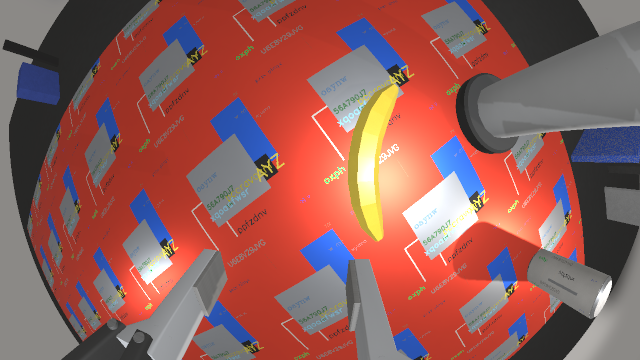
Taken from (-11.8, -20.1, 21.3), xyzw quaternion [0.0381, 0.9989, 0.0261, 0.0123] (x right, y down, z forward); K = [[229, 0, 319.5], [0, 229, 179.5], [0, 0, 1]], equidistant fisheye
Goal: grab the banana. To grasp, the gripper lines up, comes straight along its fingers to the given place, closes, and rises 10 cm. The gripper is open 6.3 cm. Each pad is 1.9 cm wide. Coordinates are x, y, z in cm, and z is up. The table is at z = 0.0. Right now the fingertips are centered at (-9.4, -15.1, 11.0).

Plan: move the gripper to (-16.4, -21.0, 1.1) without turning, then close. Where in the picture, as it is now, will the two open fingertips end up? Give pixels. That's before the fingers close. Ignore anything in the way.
(339, 153) and (407, 155)

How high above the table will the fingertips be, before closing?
1.1 cm

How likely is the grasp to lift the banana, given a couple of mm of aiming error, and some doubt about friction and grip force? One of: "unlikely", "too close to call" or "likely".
likely
